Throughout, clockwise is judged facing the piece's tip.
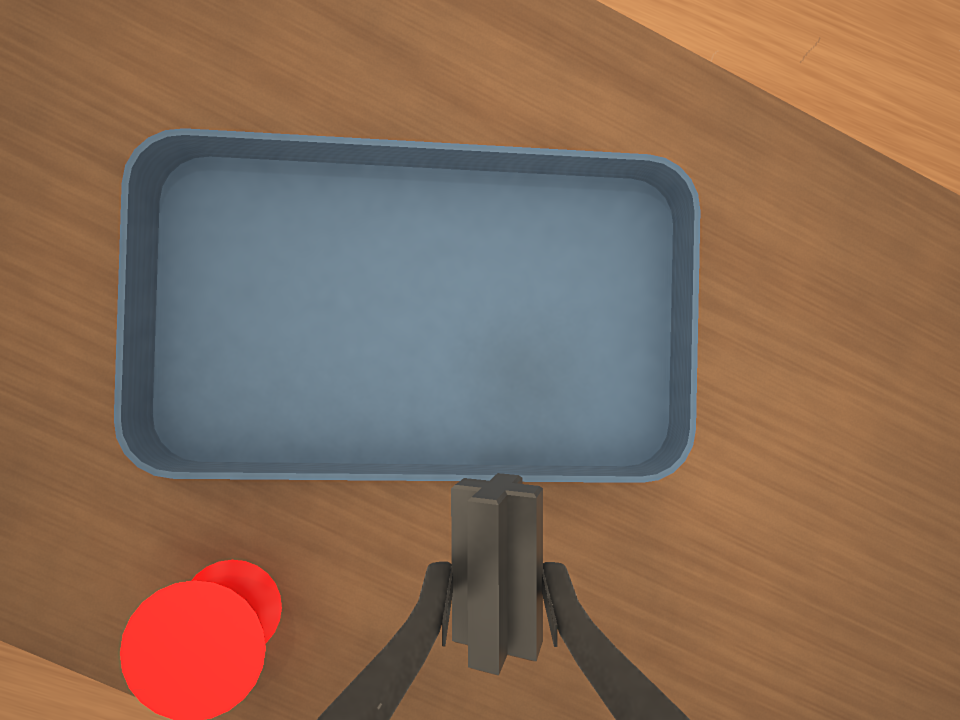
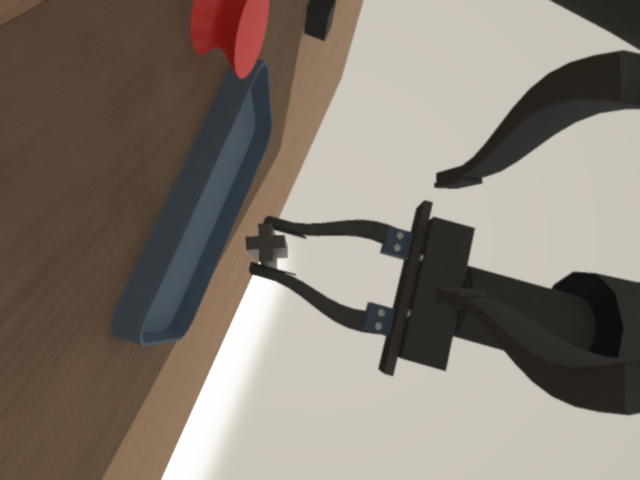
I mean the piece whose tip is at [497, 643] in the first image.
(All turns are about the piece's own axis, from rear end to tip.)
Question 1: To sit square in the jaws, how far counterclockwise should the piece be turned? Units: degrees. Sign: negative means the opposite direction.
-18.7
